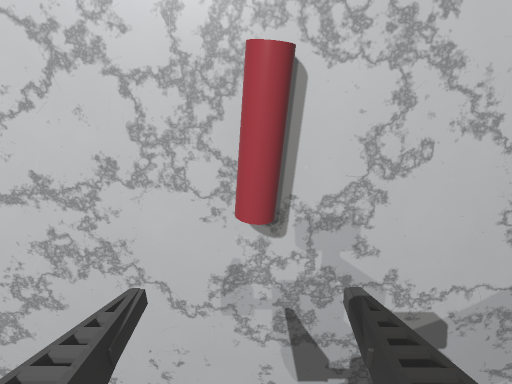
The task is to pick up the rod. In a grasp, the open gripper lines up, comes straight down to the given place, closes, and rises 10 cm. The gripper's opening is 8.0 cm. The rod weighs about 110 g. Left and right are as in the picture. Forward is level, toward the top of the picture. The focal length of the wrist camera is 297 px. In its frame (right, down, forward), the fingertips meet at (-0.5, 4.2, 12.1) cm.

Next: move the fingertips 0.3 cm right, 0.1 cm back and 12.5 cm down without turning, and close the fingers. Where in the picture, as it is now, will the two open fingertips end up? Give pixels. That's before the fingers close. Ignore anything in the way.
(207, 190) and (308, 188)

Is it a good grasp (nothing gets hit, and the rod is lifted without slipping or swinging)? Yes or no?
Yes

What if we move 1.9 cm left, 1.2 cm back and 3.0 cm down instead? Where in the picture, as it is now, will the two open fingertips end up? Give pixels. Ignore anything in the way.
(135, 274) and (288, 272)

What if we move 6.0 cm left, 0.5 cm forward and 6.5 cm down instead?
(89, 214) and (218, 212)

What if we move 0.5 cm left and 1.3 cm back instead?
(139, 320) and (328, 320)
